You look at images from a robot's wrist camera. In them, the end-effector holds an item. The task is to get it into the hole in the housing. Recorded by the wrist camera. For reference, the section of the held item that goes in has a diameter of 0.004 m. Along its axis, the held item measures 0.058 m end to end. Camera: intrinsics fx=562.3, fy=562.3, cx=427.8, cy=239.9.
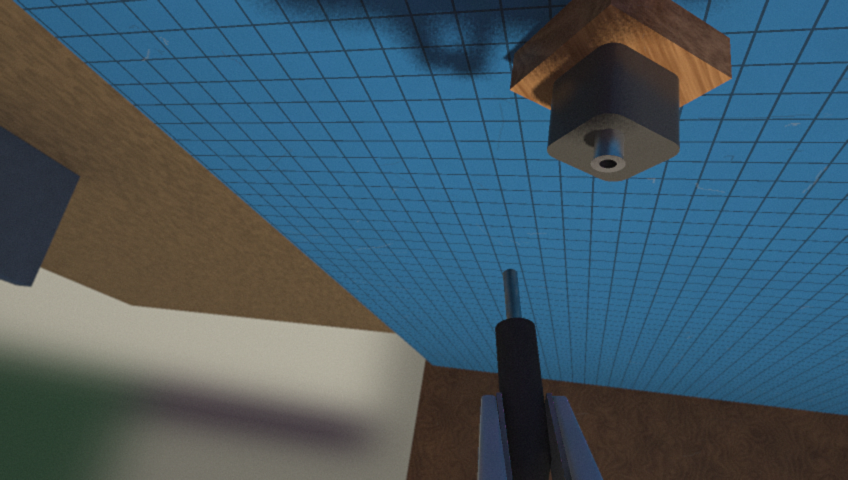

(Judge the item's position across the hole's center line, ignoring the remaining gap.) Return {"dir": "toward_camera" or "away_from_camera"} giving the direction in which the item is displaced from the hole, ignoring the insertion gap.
{"dir": "away_from_camera"}
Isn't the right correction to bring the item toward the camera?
Yes
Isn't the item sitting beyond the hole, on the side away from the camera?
Yes
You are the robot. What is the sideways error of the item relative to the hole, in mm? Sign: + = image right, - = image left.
-24 mm
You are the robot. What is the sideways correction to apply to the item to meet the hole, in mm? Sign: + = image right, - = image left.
+24 mm
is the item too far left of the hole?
yes
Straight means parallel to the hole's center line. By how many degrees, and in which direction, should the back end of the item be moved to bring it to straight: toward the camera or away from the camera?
16°, away from the camera
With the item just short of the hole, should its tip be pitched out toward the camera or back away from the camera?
Out toward the camera
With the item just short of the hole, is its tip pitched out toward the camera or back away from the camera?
Back away from the camera
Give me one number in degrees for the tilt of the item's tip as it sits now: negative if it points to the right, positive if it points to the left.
+11°
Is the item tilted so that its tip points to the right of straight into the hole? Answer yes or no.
no
